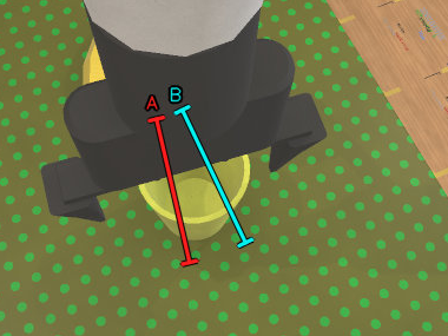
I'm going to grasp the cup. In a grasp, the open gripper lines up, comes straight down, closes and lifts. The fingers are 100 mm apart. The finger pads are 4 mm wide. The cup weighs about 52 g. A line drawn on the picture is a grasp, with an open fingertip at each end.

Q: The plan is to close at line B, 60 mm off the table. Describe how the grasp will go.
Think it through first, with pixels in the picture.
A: Open fingertips: (182, 109) and (245, 242)
Way in: clear.
The fingers overlap it by 21 mm from their tips.
Width at the pads: 66 mm
Once gripped, the pads press on it about 20° from head-on.
Weight: about 52 g
Center of mass: (194, 190), 13 mm horizontally from the middle of where it's gripped
The pads can hold that.
Answer: It's held firmly, and lifts cleanly.
